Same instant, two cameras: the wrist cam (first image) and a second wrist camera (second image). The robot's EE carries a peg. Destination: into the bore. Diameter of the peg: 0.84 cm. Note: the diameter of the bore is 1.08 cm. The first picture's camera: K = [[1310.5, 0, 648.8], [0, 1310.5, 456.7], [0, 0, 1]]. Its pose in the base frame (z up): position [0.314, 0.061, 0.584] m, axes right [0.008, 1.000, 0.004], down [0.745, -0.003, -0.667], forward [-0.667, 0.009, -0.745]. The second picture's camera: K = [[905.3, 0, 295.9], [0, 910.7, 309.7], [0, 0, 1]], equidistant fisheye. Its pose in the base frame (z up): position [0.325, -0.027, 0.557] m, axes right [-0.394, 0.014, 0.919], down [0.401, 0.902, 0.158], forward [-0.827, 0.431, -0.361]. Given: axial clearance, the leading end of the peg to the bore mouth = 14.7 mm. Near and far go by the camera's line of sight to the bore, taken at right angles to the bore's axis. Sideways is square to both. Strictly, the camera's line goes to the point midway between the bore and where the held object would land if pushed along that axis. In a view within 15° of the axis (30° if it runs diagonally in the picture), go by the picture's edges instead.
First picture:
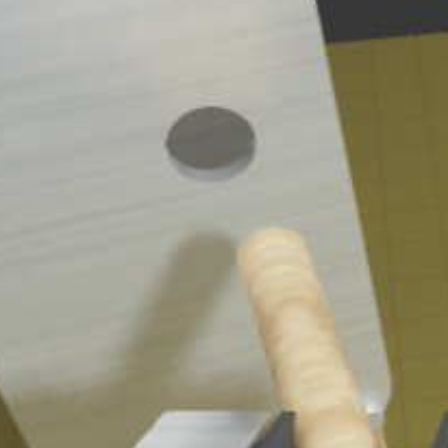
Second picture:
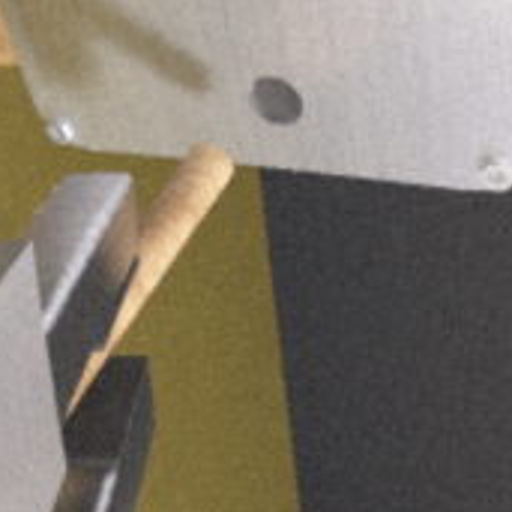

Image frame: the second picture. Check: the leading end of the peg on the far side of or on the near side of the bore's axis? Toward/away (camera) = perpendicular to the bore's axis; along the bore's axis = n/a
far side
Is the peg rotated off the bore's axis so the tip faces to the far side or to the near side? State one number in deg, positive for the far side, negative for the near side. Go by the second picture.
-1
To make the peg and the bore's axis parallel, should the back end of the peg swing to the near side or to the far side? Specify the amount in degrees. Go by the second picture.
near side, 1°
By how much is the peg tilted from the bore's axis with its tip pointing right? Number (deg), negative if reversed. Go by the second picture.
1
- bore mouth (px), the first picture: (211, 145)
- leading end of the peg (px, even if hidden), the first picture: (271, 252)
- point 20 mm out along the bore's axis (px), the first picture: (242, 241)
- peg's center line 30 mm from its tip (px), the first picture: (330, 425)
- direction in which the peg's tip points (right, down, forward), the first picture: [-0.38, -0.71, 0.59]
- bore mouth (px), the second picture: (275, 101)
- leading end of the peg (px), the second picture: (213, 159)
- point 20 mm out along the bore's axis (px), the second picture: (230, 168)
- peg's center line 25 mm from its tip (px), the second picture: (143, 255)
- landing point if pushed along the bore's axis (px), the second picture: (246, 112)
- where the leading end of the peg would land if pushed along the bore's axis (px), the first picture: (247, 183)
